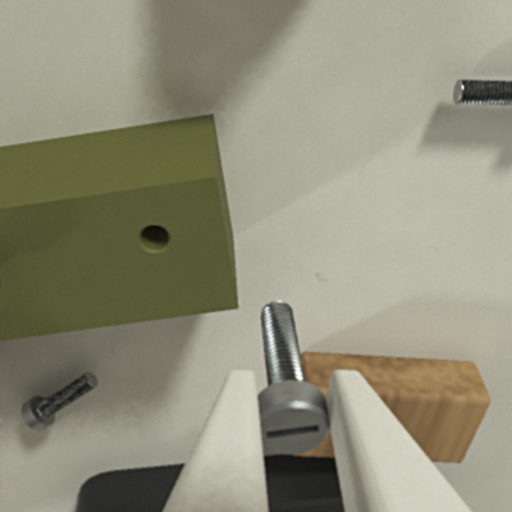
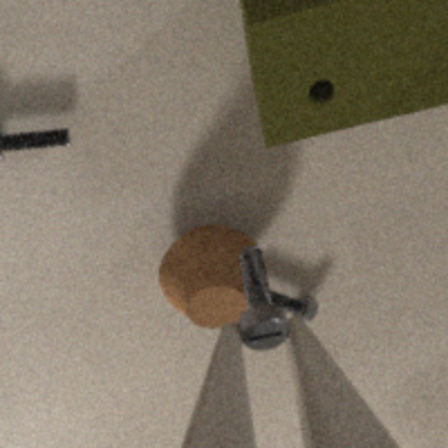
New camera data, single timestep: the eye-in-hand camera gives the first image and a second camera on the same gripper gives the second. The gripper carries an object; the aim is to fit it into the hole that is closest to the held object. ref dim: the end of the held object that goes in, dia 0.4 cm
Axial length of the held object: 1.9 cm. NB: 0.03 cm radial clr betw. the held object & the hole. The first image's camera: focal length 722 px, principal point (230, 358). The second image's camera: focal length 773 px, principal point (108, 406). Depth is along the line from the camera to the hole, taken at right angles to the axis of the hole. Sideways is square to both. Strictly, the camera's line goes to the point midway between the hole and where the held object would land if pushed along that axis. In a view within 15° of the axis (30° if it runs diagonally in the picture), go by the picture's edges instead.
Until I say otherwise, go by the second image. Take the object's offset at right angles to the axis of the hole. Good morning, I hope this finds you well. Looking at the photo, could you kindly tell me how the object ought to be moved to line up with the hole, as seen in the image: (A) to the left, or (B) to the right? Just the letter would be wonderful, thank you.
B

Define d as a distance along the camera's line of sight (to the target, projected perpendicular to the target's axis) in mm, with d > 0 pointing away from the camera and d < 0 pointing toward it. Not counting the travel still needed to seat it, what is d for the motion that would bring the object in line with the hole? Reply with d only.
-5

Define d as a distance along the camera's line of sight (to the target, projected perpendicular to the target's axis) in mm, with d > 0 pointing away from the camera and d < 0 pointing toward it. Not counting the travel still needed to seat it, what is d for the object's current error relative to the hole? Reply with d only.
5

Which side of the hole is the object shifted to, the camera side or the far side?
The far side, 5 mm.
